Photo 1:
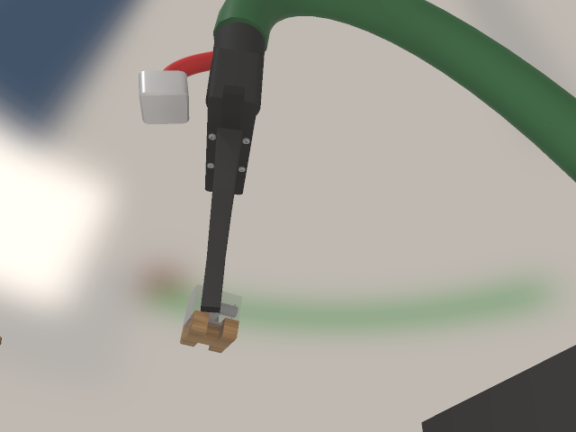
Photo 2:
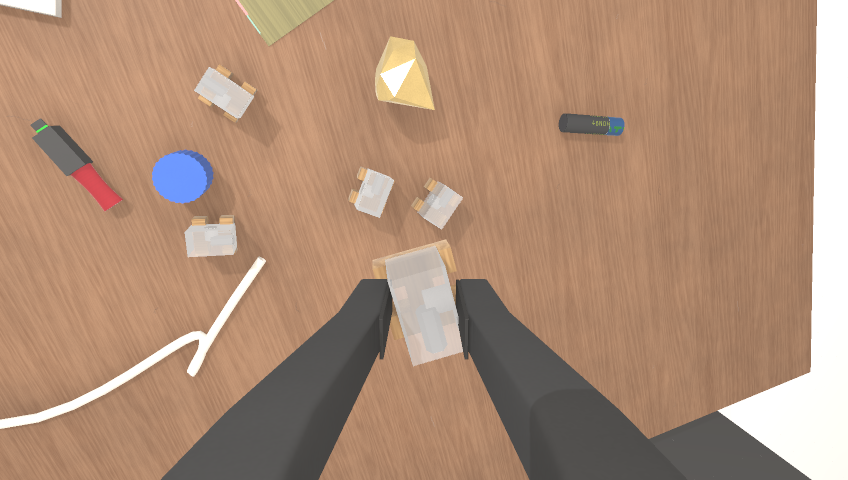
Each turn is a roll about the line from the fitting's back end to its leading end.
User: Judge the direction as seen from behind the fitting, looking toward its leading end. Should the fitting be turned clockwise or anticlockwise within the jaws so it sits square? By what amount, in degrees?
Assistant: clockwise, 14.5°

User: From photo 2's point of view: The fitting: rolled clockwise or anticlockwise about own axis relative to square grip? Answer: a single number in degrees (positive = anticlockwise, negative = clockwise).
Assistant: 14.5
